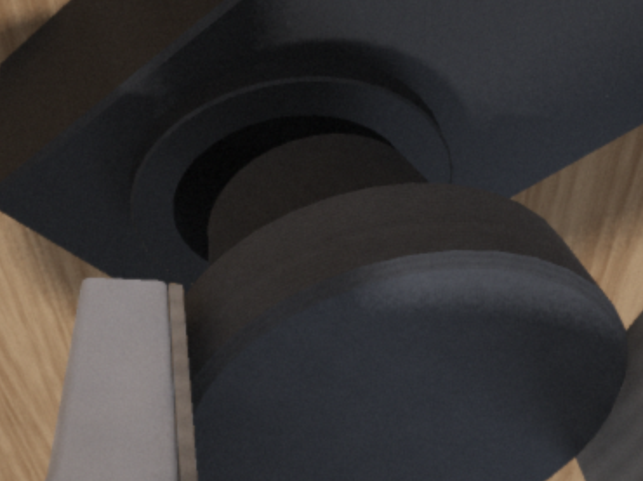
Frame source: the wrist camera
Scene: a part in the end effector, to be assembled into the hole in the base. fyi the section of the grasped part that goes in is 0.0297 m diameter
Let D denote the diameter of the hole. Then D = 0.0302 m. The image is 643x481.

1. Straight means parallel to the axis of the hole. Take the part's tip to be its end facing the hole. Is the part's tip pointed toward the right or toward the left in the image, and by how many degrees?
Toward the left, 6°
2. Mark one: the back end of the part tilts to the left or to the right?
right
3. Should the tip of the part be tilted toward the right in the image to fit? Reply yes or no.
yes
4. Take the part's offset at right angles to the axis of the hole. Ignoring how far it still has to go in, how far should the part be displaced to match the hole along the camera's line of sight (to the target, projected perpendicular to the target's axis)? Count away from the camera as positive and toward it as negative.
+4.6 mm
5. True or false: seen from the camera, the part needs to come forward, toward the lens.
False
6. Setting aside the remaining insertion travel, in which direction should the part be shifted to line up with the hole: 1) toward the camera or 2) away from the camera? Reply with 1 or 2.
2
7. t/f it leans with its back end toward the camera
true
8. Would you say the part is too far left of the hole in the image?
No
